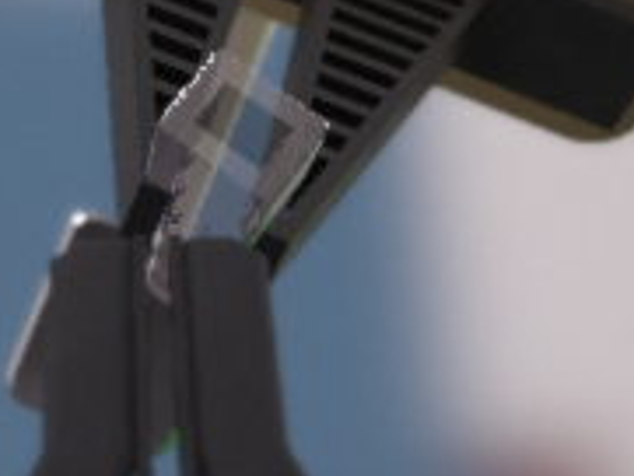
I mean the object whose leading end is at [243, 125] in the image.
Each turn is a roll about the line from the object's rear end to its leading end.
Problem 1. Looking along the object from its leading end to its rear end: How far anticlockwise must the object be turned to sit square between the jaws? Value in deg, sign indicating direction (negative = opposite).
16
